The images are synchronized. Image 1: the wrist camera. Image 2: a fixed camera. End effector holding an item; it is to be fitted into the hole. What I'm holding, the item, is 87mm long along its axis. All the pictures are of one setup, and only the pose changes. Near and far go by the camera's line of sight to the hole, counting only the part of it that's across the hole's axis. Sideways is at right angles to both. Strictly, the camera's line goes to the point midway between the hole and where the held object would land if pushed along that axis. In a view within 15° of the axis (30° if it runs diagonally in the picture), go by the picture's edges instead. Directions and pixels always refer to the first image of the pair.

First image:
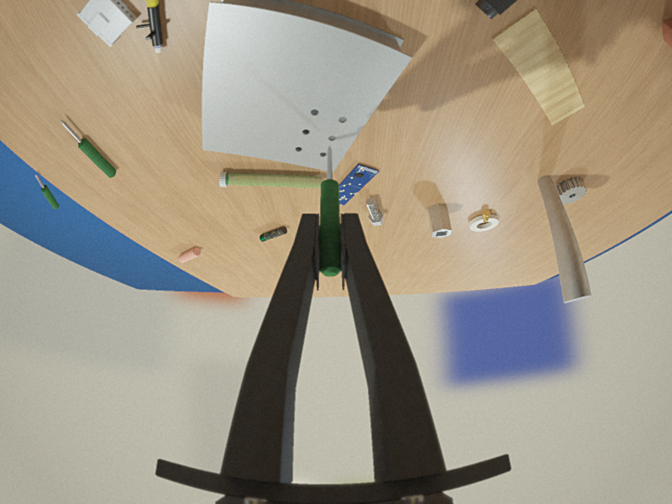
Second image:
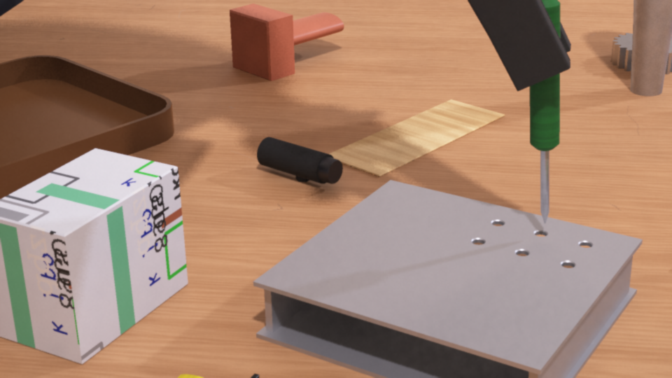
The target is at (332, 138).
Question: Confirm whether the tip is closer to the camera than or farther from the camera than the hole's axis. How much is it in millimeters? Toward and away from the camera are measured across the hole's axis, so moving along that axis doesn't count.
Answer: farther, 1.2 mm
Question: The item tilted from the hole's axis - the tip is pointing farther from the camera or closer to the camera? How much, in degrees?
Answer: farther, 3.6°
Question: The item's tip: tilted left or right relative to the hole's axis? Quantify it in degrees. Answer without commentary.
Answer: 0.0°

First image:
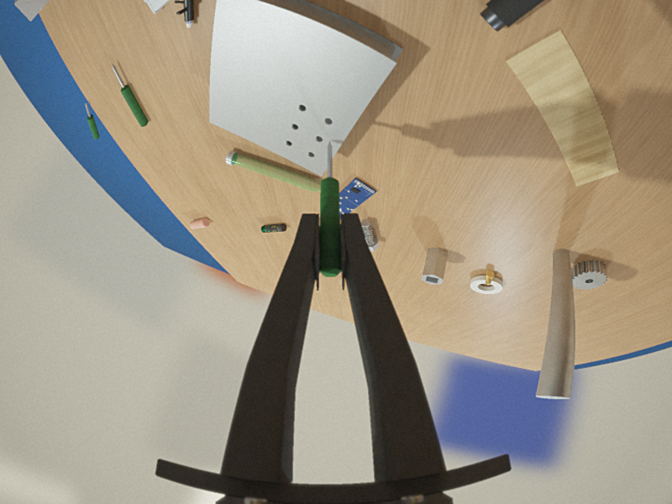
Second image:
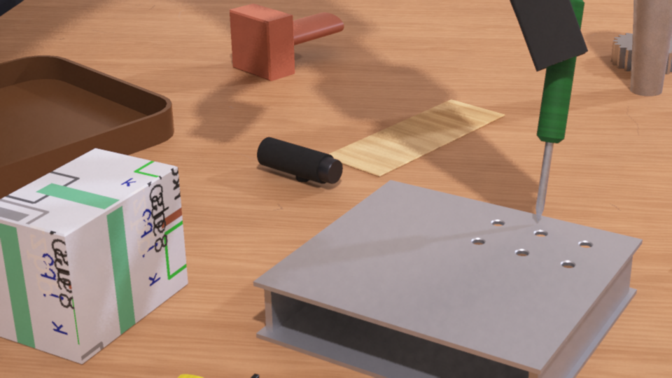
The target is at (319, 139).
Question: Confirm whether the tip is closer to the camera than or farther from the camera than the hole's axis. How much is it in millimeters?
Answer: closer, 4.2 mm
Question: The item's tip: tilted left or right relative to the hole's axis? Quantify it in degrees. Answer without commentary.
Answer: left, 20.3°

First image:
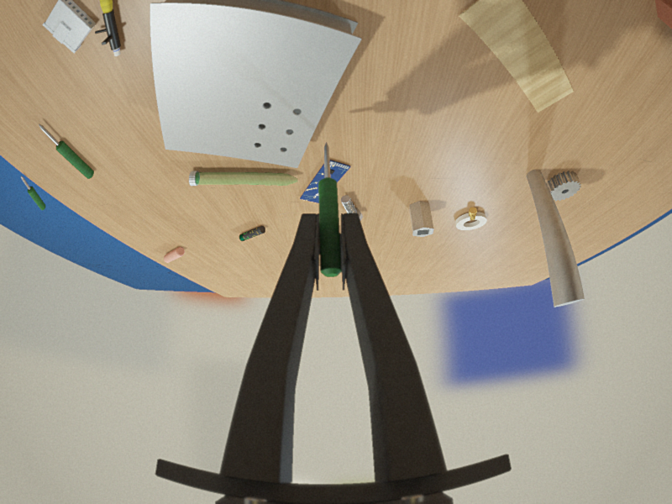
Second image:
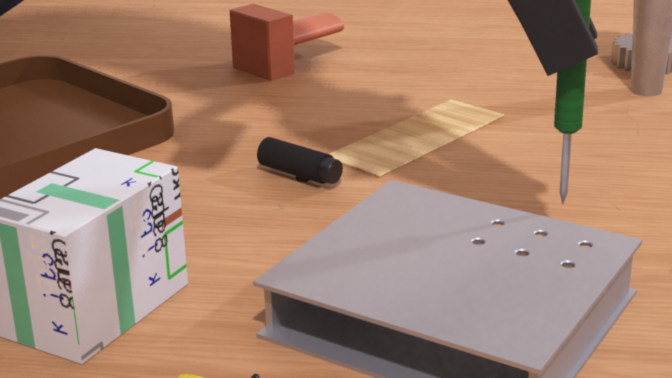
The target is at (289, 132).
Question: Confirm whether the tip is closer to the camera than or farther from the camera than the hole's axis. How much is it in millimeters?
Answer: farther, 5.3 mm
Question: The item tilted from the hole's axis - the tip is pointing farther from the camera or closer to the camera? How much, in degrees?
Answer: farther, 0.7°
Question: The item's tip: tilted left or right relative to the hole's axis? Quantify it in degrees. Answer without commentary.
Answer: left, 1.6°

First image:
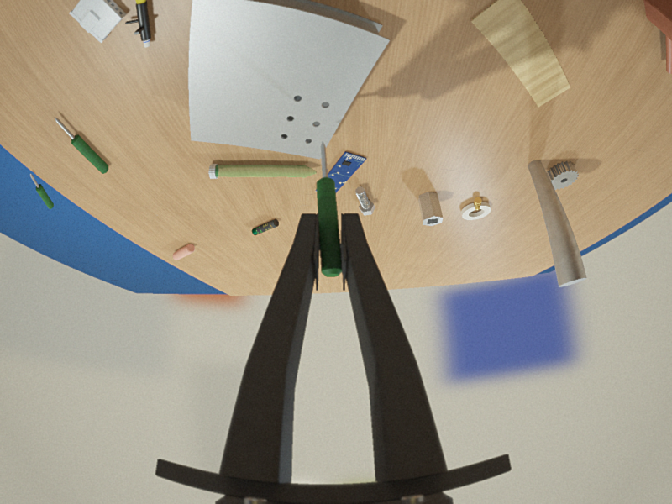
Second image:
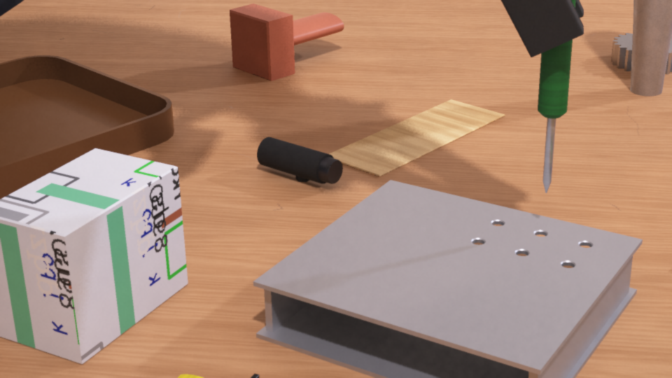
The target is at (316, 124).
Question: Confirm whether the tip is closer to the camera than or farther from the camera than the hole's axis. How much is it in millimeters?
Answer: farther, 0.8 mm
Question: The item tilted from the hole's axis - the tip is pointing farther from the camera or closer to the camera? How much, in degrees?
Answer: closer, 0.1°
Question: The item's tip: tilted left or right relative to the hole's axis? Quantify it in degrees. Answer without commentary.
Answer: left, 2.0°

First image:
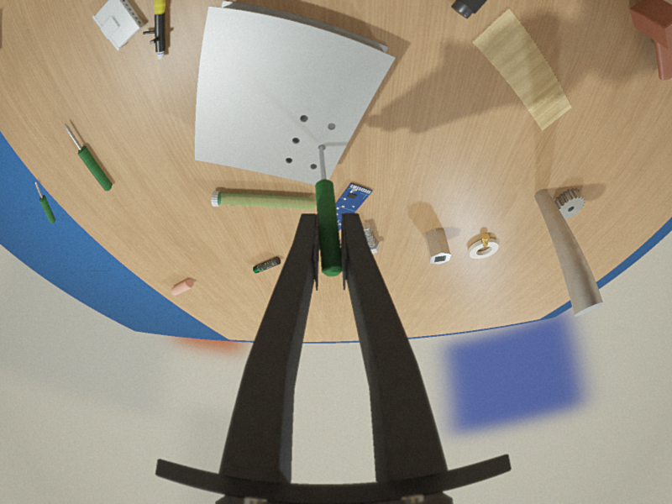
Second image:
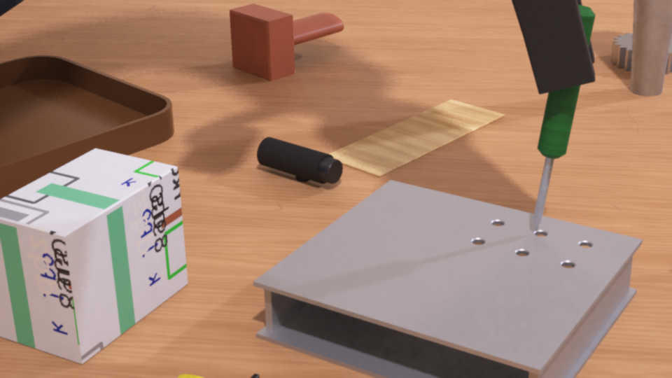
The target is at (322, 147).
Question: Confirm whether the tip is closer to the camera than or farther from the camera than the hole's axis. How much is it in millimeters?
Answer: closer, 2.3 mm
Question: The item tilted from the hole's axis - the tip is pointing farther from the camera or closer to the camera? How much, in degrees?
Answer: closer, 7.0°
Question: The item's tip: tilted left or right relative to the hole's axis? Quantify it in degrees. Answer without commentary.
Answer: left, 4.9°
